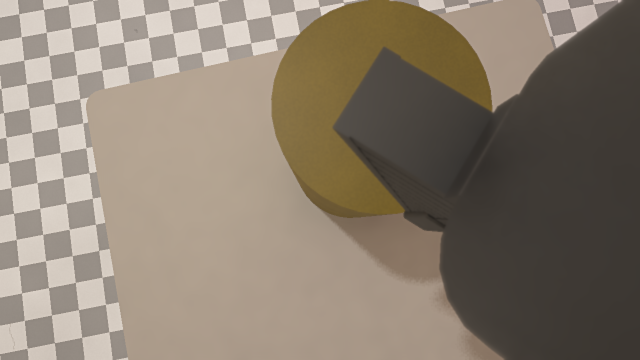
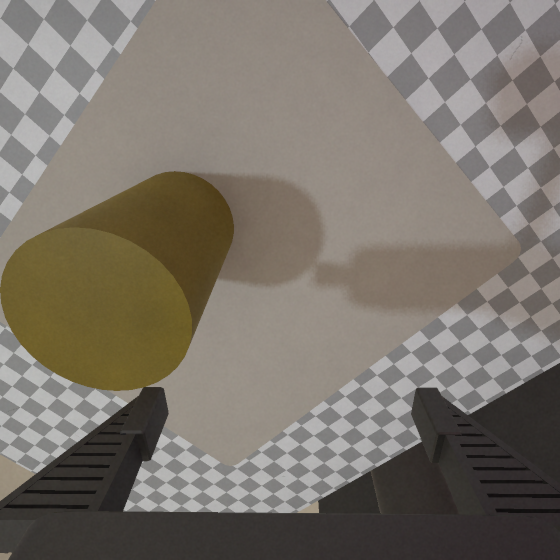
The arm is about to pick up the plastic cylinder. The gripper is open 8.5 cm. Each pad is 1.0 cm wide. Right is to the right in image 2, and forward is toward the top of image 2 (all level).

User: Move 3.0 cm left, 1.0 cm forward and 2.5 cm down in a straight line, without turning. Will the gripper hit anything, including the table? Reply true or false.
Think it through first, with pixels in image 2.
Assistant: Path of the gripper's tip: (288, 400) to (213, 335)
Height above the table: 13.3 cm to 10.9 cm
After 3.0 cm, a finger hits the plastic cylinder at (106, 362).
Answer: true
